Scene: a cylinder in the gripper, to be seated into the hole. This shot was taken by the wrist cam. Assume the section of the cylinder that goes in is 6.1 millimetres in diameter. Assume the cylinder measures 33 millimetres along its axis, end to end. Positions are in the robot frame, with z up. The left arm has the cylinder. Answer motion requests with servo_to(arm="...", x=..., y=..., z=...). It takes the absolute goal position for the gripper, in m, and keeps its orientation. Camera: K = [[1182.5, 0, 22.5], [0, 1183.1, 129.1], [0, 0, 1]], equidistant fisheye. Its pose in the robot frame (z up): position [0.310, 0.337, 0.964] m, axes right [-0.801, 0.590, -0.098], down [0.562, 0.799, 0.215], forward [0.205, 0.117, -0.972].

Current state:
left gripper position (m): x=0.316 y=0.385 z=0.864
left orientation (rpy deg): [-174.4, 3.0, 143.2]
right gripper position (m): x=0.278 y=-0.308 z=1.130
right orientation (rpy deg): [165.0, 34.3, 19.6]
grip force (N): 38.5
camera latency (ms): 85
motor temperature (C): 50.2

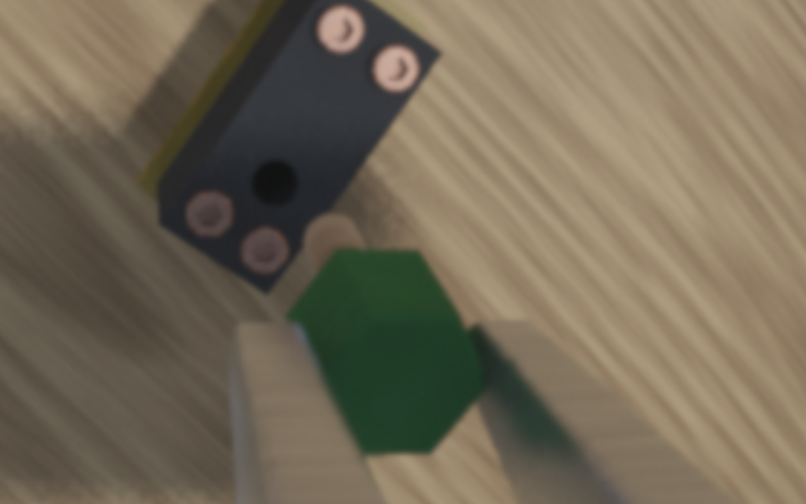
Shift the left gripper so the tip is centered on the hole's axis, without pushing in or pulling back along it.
servo_to(arm="left", x=0.319, y=0.385, z=0.864)
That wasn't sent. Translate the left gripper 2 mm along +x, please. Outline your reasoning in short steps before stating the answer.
Now at x=0.316 y=0.385 z=0.864
Move by x=0.002 y=0.000 z=0.000
x: 0.316 + 0.002 = 0.318
y: 0.385 + 0.000 = 0.385
z: 0.864 + 0.000 = 0.864
=> servo_to(arm="left", x=0.318, y=0.385, z=0.864)
